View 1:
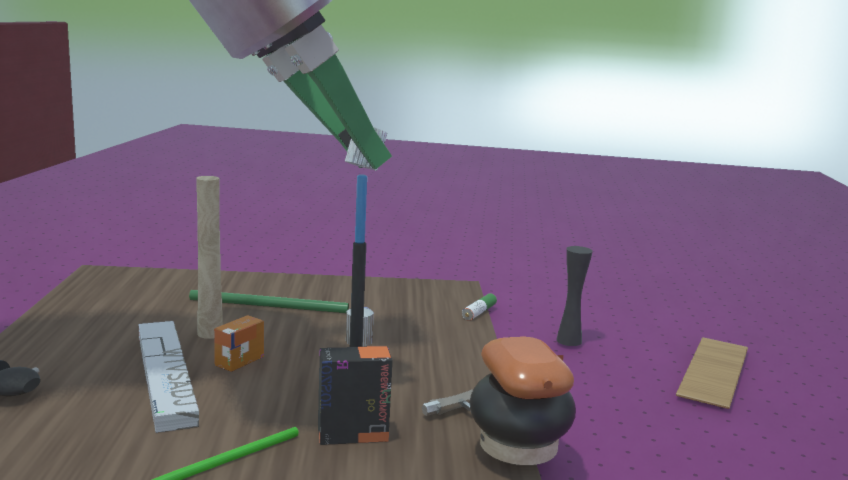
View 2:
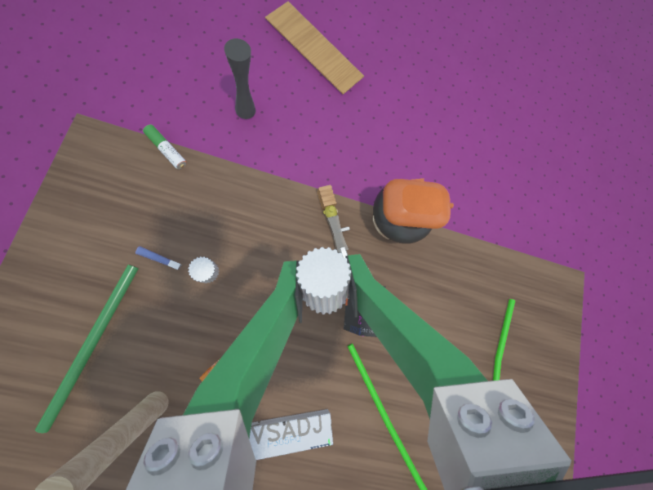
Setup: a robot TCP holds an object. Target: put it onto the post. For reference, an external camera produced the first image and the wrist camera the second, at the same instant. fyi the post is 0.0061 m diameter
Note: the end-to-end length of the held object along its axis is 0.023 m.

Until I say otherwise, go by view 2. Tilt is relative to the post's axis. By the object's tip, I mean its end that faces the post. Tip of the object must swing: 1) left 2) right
1
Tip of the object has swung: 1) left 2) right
2
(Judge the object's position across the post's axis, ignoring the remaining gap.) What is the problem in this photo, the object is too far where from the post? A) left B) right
A
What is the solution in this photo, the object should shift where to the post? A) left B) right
B
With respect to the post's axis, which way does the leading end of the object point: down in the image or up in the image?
Down
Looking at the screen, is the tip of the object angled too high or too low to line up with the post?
Too low
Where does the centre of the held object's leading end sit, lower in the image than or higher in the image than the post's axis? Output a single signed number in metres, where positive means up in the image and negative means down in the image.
-0.0002
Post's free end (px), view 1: [362, 175]
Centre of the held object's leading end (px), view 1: [361, 165]
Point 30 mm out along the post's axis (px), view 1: [364, 123]
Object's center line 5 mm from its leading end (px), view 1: [363, 157]
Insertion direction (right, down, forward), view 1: [-0.06, 0.96, 0.27]
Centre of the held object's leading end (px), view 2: [325, 291]
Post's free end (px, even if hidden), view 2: [331, 291]
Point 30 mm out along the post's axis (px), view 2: [347, 288]
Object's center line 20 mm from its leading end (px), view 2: [323, 274]
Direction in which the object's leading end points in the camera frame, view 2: [0.02, 0.45, 0.89]
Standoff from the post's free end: 0.0049 m
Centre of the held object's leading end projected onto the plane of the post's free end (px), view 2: [323, 291]
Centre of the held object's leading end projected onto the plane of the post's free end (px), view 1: [360, 174]
